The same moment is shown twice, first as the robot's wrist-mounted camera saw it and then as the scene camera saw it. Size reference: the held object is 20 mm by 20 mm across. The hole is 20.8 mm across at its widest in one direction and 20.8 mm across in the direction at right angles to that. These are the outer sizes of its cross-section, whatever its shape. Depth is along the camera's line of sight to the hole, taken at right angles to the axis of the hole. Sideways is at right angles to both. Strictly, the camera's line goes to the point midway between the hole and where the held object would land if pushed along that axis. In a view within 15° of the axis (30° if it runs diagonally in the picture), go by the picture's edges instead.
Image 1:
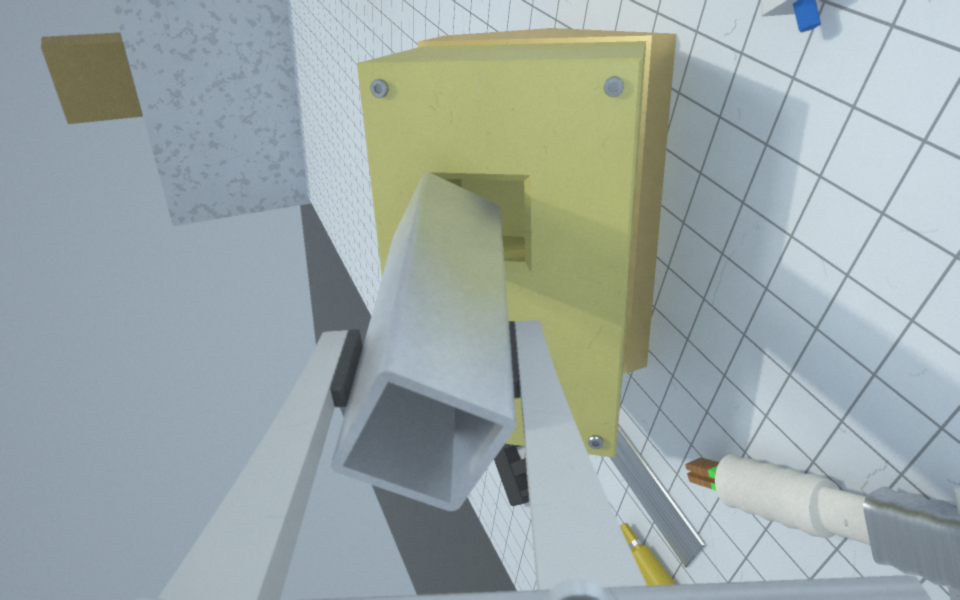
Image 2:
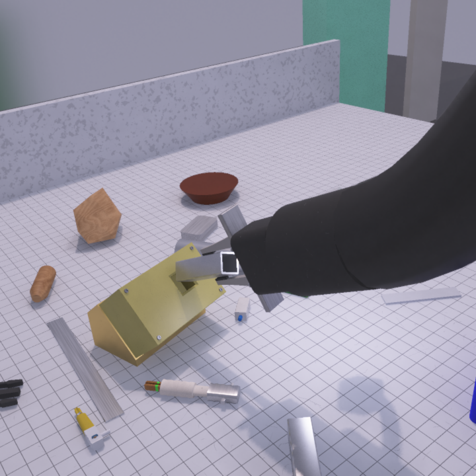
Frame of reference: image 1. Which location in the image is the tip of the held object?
(446, 224)

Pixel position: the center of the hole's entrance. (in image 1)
(481, 223)

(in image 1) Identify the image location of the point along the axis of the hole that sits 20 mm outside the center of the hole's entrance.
(458, 253)

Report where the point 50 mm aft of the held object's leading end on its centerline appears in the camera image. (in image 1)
(432, 345)

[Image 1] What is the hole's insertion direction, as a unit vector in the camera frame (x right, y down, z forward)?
[0.25, -0.43, 0.87]

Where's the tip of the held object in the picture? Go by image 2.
(184, 271)

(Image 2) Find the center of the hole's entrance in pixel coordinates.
(183, 280)

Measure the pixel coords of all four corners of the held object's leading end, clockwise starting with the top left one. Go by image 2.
(175, 261), (191, 262), (192, 281), (176, 281)

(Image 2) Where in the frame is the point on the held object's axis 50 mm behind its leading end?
(213, 266)

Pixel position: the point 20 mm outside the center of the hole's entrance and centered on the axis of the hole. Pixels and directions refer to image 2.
(193, 273)

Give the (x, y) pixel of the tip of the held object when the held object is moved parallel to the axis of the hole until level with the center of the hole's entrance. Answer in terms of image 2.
(180, 273)

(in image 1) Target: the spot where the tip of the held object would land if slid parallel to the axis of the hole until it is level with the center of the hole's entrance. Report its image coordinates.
(453, 216)

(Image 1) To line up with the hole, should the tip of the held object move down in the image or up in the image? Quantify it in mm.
Down, 1.3 mm

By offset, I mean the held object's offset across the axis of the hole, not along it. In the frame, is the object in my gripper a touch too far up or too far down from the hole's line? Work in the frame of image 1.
up

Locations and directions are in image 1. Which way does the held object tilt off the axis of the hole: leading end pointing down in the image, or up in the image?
Up

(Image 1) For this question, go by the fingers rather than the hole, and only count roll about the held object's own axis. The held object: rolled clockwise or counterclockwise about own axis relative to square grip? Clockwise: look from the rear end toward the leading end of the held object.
Clockwise

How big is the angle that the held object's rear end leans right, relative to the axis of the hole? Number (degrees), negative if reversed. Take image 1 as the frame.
14

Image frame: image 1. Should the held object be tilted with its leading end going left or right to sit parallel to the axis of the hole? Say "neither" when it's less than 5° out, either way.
Right

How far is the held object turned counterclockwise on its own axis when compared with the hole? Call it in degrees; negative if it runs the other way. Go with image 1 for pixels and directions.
-30

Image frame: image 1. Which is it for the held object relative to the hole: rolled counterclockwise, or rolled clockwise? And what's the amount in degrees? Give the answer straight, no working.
Clockwise, 30°

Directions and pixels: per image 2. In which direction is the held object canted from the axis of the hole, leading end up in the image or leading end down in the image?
Up

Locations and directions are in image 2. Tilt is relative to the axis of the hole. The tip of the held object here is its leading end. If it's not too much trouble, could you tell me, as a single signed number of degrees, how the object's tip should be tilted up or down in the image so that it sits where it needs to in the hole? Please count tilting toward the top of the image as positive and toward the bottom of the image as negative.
-14°
